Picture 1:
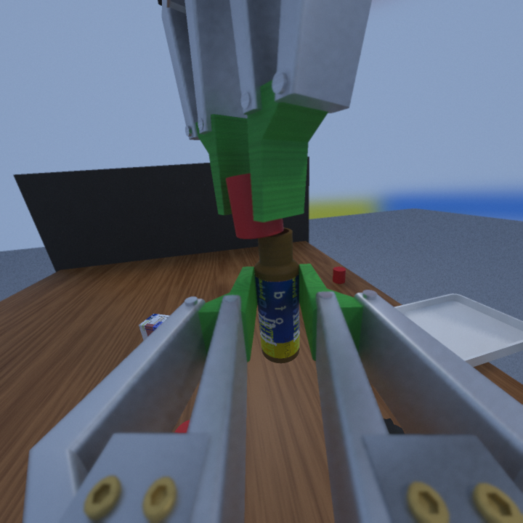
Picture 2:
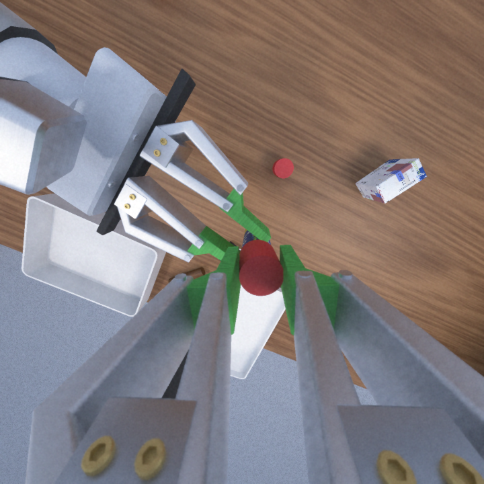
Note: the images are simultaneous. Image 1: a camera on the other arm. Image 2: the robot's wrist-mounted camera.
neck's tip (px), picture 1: (274, 231)
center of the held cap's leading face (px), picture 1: (260, 232)
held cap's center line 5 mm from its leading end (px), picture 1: (258, 222)
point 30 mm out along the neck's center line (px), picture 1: (271, 167)
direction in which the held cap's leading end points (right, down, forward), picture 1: [0.14, 0.93, 0.33]
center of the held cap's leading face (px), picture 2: (257, 256)
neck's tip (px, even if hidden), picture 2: (256, 268)
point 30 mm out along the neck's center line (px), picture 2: (256, 295)
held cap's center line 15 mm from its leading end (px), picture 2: (259, 266)
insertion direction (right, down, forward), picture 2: [0.07, -0.34, 0.94]
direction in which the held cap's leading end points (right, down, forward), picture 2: [-0.01, -0.31, 0.95]
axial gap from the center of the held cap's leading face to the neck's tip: 1.1 mm
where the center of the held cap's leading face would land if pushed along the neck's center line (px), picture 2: (257, 256)
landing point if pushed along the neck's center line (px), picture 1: (260, 235)
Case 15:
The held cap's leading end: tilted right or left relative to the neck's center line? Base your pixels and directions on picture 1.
right
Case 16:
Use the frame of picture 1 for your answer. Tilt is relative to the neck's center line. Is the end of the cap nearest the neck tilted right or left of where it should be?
right
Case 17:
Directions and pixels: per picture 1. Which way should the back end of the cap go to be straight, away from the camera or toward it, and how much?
Toward the camera, 2.7 degrees.
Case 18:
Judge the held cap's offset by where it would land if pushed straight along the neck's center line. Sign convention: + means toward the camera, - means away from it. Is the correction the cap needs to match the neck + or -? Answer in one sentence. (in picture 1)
The correction is -.
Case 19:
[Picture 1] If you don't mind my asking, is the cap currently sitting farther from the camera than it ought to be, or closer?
closer
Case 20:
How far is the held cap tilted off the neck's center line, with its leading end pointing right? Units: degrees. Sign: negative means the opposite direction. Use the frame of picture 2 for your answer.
-4.7
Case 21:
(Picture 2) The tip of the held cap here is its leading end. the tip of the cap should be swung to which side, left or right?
right
